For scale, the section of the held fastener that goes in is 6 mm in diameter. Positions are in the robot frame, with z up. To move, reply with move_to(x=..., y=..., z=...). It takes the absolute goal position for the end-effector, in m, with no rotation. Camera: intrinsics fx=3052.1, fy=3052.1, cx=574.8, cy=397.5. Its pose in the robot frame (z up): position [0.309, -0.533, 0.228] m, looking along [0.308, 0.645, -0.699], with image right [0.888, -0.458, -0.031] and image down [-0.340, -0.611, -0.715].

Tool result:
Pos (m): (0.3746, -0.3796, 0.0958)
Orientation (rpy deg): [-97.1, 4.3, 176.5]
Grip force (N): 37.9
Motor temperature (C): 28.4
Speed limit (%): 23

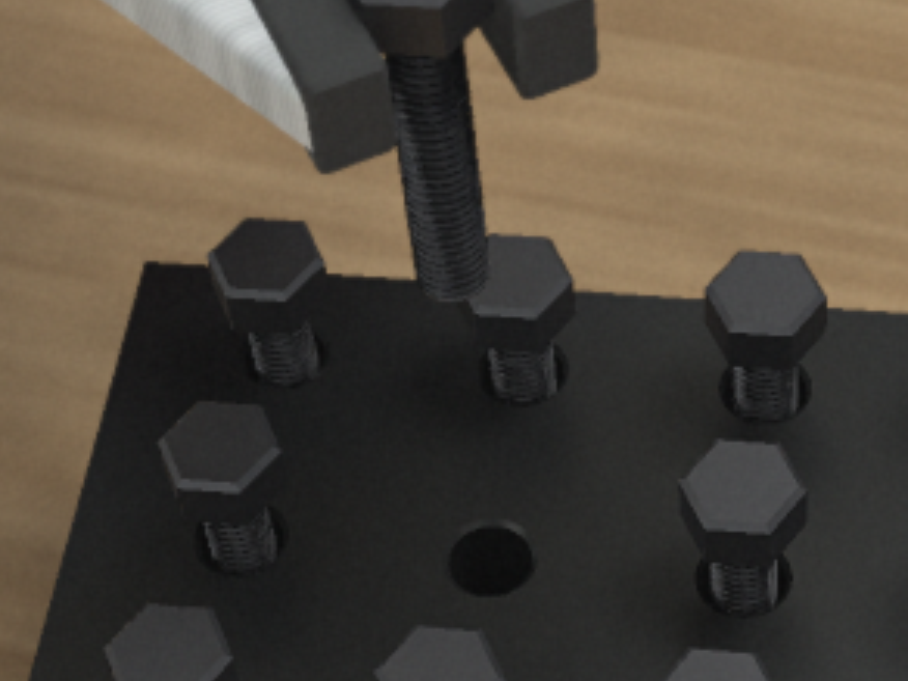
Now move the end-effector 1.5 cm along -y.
move_to(x=0.3746, y=-0.3946, z=0.0958)

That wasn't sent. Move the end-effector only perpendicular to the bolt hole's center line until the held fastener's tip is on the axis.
move_to(x=0.3746, y=-0.3796, z=0.0958)
